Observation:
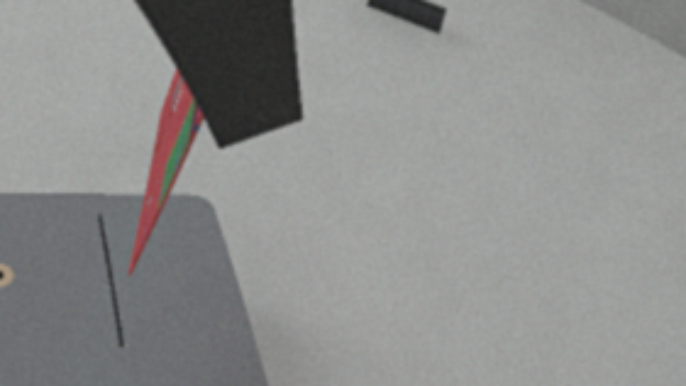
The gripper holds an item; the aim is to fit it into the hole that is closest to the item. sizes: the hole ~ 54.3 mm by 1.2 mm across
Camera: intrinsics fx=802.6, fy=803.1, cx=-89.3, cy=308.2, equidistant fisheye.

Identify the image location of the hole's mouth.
[110, 274]
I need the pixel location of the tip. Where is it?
[147, 188]
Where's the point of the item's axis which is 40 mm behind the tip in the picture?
[181, 102]
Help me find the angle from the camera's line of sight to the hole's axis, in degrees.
45°
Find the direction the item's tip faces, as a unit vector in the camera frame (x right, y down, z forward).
[0.05, 0.37, 0.93]
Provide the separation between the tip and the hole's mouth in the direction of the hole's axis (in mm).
33.0 mm
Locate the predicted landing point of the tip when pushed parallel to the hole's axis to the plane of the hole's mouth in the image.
[131, 273]
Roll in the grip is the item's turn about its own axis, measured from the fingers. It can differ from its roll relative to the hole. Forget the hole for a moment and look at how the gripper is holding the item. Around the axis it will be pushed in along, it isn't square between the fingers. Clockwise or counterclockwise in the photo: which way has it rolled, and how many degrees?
clockwise, 16 degrees
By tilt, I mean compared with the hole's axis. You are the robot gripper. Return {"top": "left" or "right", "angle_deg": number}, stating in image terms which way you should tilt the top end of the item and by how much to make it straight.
{"top": "left", "angle_deg": 6}
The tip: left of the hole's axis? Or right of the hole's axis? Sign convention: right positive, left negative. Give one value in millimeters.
6.0
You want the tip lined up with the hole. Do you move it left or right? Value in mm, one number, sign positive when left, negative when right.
6.0
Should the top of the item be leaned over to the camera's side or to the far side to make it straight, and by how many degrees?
To the far side, 19 degrees.
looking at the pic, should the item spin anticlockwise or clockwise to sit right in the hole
anticlockwise
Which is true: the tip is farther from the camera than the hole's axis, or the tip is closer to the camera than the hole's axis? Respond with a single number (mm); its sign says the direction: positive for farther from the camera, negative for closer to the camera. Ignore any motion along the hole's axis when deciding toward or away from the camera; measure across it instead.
2.3
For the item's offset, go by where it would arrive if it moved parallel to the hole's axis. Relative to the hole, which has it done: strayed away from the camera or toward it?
away
